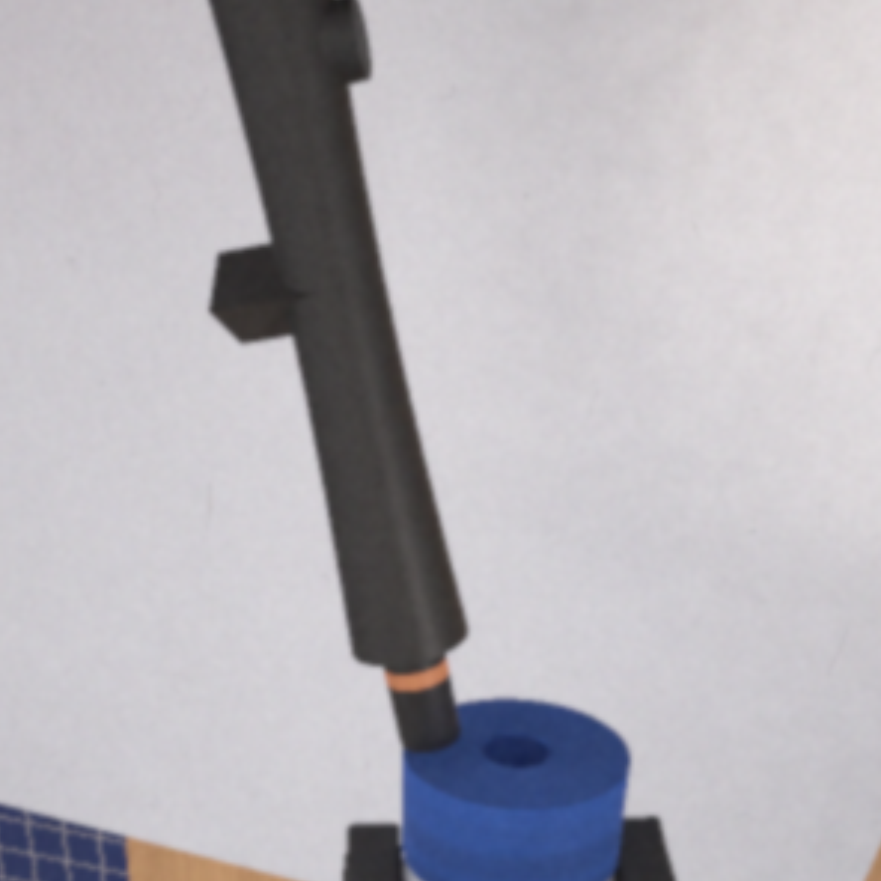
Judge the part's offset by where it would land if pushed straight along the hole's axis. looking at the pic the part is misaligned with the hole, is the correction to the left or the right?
to the right

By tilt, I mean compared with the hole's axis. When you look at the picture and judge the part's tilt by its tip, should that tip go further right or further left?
The tip should go further left.
